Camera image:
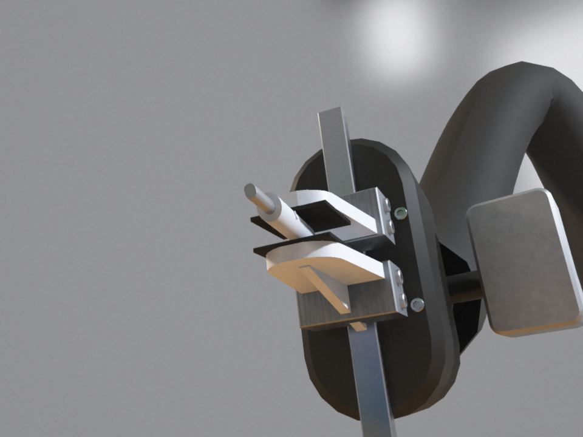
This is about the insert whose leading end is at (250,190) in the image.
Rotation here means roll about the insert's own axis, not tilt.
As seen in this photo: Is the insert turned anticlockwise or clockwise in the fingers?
Anticlockwise
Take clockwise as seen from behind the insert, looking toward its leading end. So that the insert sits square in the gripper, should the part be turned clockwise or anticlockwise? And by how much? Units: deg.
Anticlockwise, 13°
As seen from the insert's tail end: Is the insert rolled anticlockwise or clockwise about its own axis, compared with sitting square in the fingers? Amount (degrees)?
Clockwise, 13°
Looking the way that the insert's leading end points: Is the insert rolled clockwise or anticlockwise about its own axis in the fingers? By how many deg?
Clockwise, 13°
